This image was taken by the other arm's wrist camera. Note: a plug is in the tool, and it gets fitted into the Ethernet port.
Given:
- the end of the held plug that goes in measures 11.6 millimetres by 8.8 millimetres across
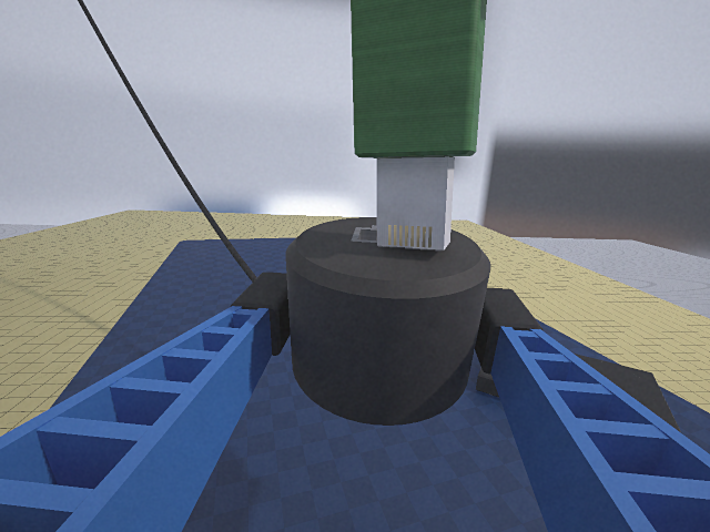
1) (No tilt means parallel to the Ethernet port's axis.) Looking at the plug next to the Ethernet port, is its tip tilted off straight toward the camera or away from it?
Its tip is tilted off toward the camera.
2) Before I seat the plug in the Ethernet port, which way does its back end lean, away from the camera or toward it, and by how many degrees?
Away from the camera, by 7 degrees.
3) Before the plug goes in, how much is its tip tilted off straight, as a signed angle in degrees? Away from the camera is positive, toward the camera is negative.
-7°
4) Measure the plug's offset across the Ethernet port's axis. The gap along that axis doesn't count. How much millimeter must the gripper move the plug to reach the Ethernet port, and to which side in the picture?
4.8 mm to the left
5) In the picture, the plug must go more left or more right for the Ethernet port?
More left
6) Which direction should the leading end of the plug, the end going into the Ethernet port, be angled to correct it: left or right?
left
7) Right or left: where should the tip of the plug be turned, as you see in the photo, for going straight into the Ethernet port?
left
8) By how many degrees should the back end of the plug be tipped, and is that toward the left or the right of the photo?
4°, toward the right.
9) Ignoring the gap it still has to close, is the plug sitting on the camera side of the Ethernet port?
Yes
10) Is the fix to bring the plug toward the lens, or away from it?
Away from the lens, 7.0 mm.
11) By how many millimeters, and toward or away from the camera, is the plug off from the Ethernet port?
7.0 mm toward the camera.
